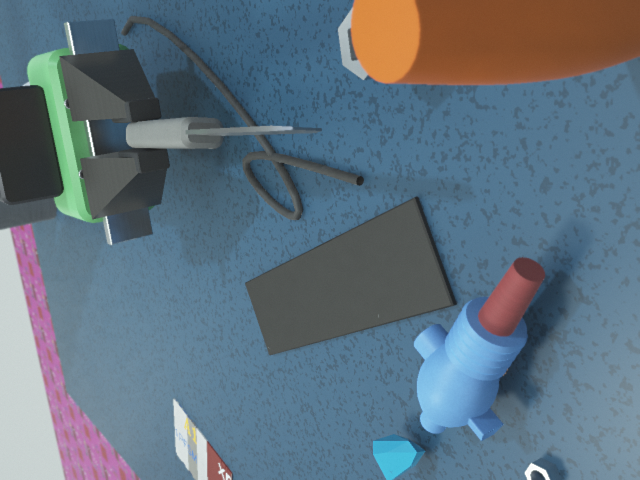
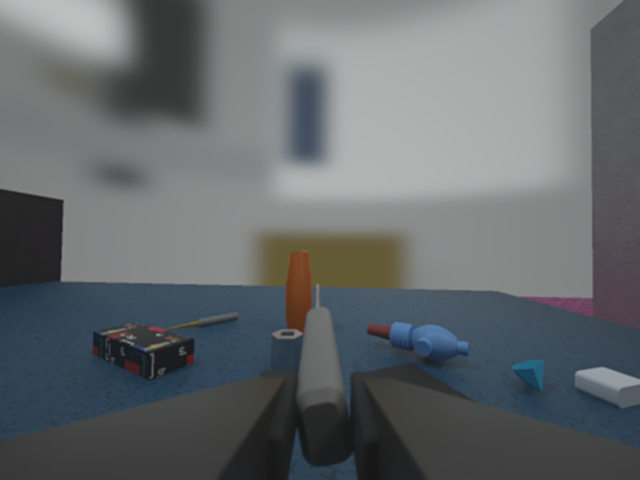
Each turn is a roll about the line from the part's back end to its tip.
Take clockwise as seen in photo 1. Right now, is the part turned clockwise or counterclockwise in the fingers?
clockwise

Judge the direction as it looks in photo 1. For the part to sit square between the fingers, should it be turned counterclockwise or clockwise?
counterclockwise

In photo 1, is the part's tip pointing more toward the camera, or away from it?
toward

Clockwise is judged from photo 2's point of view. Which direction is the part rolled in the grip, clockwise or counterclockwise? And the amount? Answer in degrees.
counterclockwise, 11°
